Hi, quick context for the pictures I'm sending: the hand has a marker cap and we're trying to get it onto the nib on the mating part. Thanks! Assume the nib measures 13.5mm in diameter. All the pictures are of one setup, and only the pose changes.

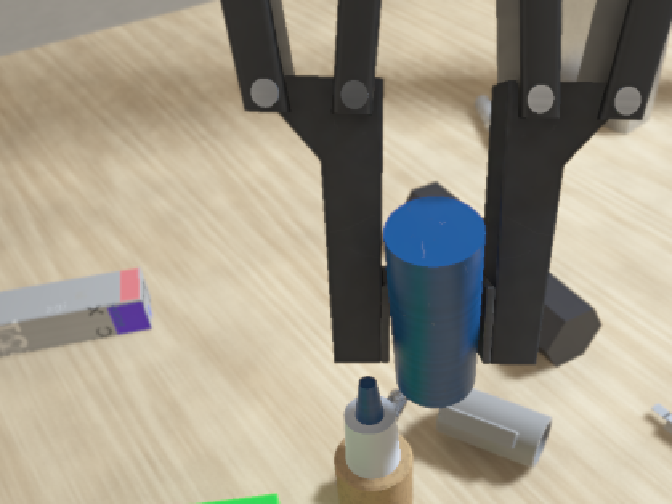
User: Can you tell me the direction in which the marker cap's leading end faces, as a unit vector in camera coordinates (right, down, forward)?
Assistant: [0.05, 0.59, 0.81]

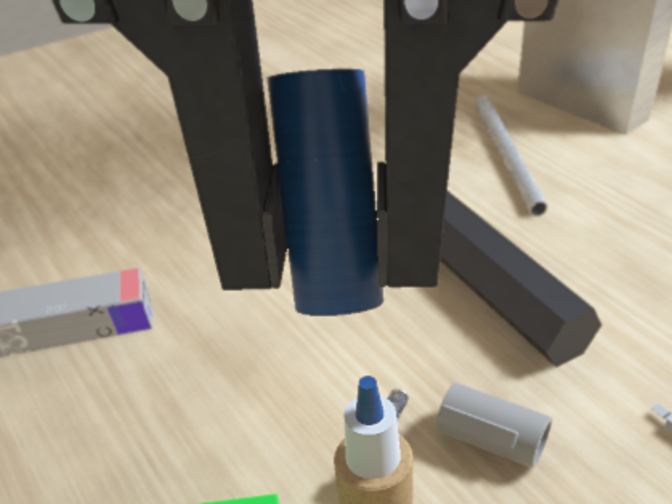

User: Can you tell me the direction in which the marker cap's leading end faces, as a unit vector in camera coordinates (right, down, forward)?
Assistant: [0.07, 0.95, 0.31]

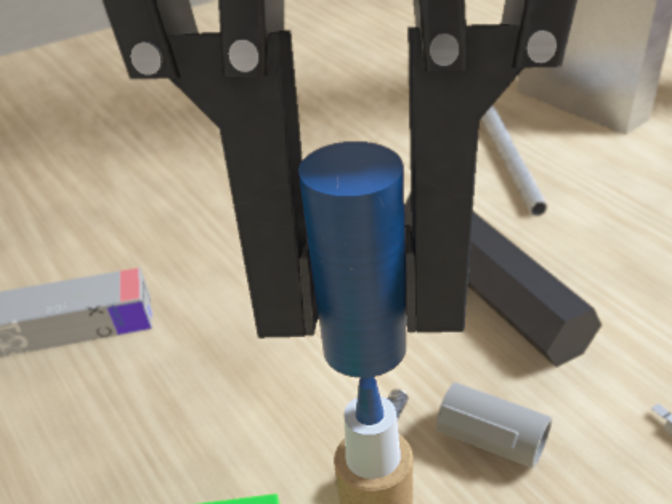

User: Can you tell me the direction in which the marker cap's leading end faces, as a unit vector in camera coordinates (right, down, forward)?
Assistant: [0.02, 0.69, 0.73]

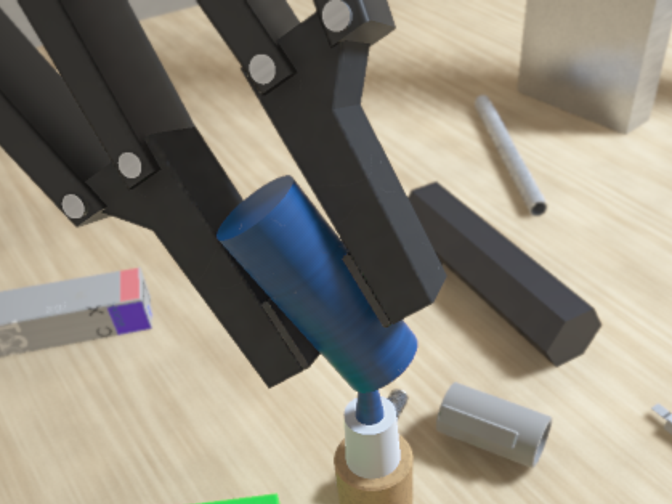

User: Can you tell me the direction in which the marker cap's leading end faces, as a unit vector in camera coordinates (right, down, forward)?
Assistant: [0.54, 0.65, 0.54]

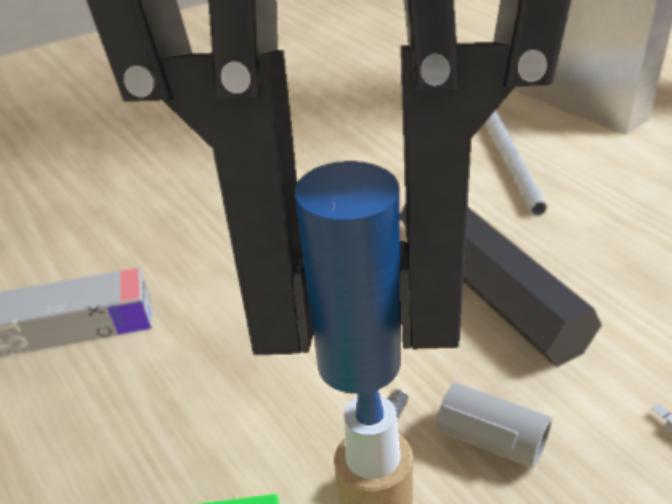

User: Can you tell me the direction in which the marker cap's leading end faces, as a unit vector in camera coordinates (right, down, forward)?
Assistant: [0.00, 0.68, 0.74]

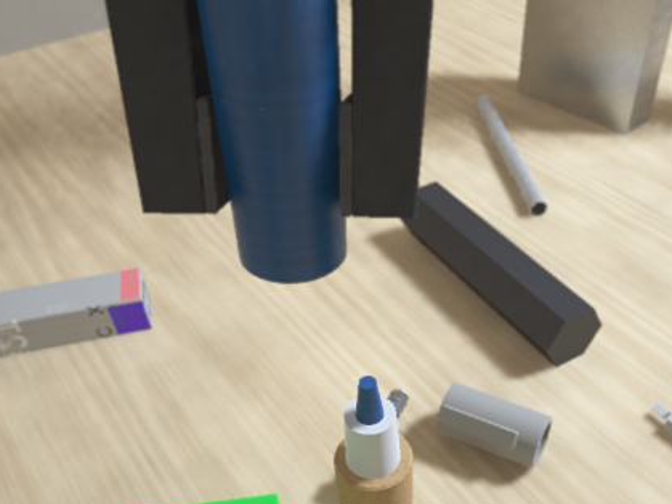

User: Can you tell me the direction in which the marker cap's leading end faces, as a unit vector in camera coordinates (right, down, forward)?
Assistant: [-0.02, 0.72, 0.70]

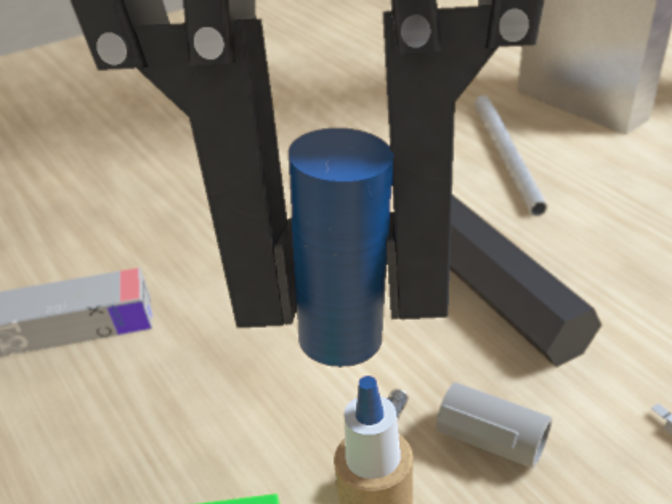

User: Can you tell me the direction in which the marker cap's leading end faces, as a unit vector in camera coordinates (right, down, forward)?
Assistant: [-0.06, 0.69, 0.72]
